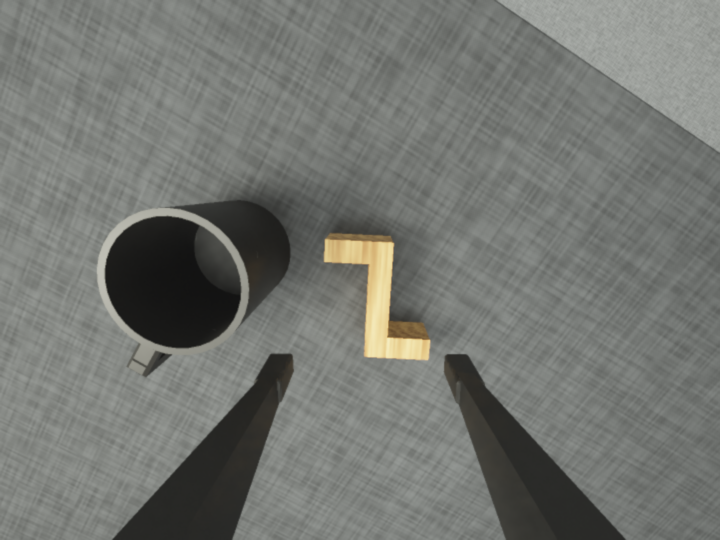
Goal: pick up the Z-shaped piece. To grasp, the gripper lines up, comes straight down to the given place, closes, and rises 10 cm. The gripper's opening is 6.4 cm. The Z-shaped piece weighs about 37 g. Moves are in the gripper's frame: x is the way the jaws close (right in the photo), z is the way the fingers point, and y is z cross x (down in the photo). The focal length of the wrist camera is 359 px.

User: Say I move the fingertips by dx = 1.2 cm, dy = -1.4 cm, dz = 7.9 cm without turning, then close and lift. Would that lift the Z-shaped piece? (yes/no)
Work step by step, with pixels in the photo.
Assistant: Open fingertips: (336, 283) and (437, 283)
Their height above the table: 3.6 cm
Way in: clear.
Between the pads: nothing. They close 0.5 cm short of it.
Answer: no
